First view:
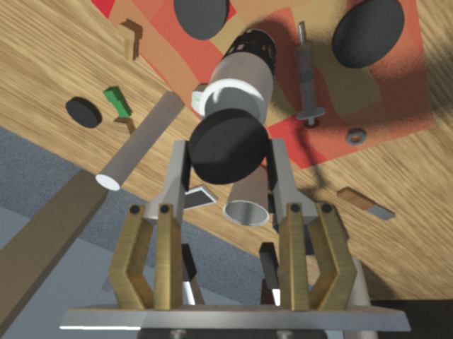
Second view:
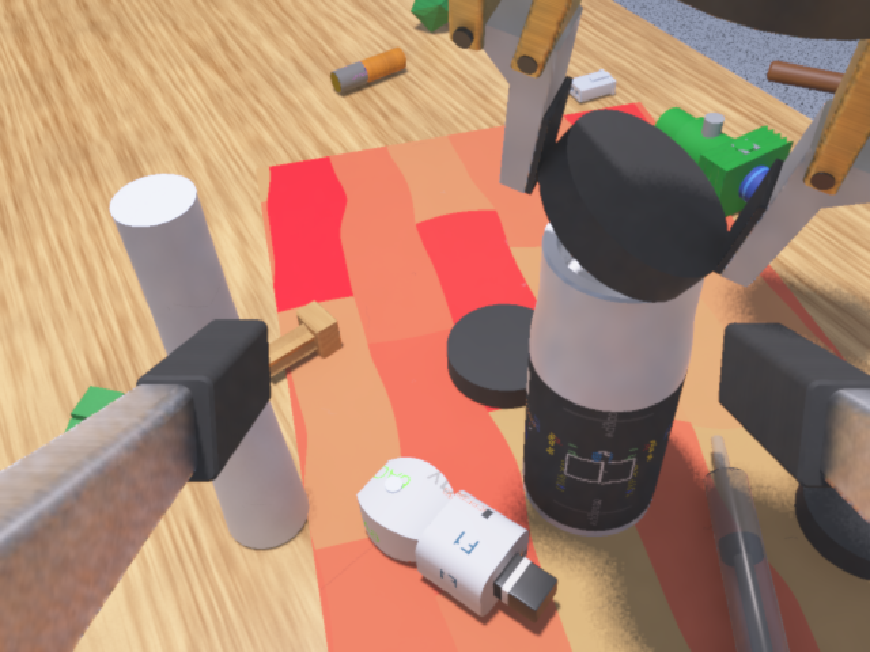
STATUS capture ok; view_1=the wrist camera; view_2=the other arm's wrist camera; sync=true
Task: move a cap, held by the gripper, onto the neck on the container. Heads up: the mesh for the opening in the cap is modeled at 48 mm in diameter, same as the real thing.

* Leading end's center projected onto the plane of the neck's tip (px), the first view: (230, 129)
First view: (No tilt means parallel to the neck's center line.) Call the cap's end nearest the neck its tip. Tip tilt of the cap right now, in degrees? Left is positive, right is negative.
+30°
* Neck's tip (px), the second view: (624, 243)
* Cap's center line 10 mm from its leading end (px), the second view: (644, 195)
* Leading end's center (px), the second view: (619, 217)
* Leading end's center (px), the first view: (225, 144)
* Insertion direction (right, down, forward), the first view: [0.22, -0.72, 0.66]
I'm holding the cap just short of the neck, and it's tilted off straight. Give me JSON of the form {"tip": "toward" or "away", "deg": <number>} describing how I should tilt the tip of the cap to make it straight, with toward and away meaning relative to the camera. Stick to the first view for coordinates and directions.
{"tip": "toward", "deg": 13}
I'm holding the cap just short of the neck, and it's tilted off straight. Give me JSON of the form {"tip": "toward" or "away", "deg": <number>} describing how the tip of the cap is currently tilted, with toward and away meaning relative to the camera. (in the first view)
{"tip": "away", "deg": 13}
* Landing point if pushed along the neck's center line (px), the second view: (611, 268)
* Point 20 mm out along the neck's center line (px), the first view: (225, 132)
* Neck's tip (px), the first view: (231, 115)
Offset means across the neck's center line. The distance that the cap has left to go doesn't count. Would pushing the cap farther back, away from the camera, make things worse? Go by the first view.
Yes
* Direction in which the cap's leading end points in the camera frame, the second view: [-0.47, 0.46, 0.75]
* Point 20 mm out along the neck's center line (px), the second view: (634, 185)
